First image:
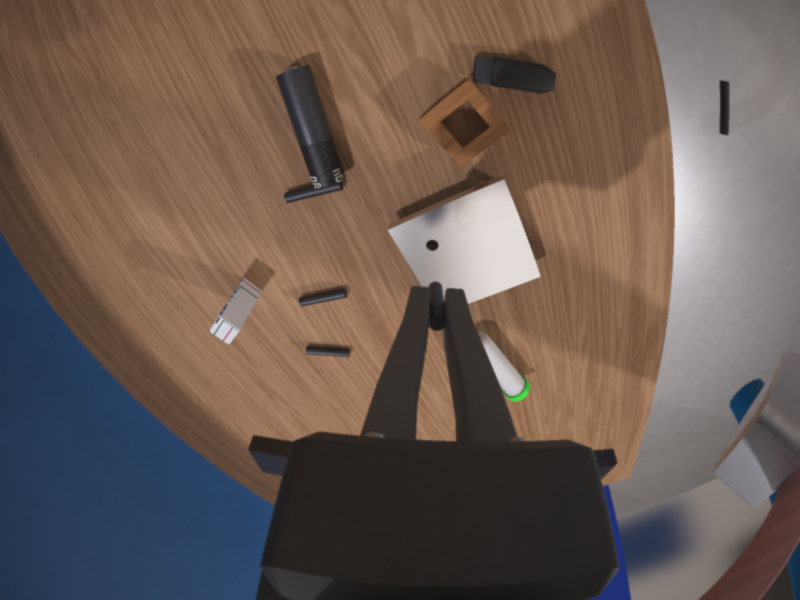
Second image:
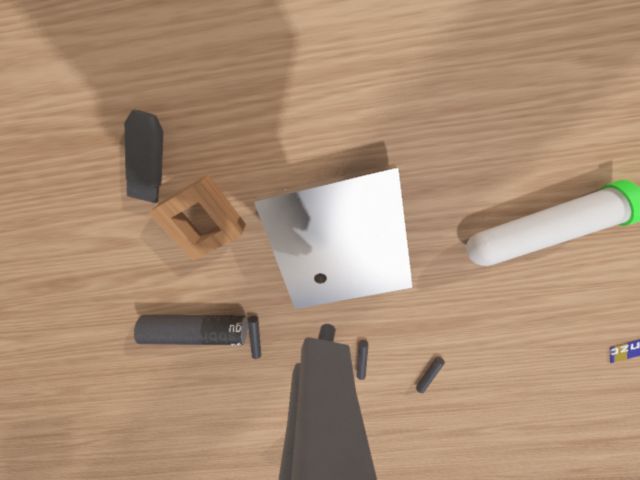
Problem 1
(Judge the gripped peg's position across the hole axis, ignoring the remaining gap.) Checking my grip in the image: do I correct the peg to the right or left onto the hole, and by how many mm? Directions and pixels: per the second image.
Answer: Left, 3.3 mm
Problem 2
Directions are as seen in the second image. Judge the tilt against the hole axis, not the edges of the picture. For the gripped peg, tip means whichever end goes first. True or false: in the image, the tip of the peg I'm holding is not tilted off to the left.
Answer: True
